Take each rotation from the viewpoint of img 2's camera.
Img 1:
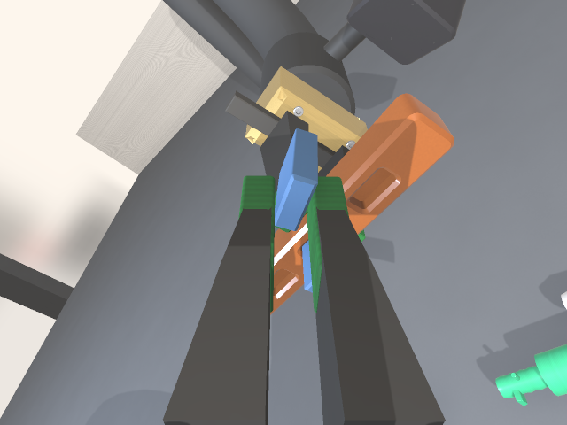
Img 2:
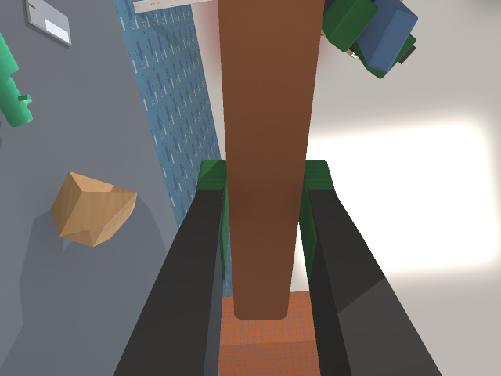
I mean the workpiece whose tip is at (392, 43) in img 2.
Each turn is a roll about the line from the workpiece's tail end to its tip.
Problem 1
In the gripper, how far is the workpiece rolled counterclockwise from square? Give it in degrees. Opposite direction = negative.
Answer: +16
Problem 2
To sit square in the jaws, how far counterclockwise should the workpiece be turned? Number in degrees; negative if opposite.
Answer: -16
